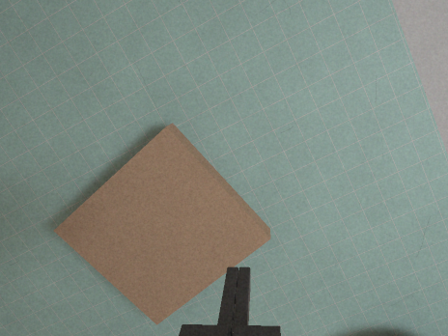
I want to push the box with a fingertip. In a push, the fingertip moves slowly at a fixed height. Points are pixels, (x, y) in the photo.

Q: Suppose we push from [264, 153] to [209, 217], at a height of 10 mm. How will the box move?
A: It slides, and turns clockwise by about 10° (seen from above).
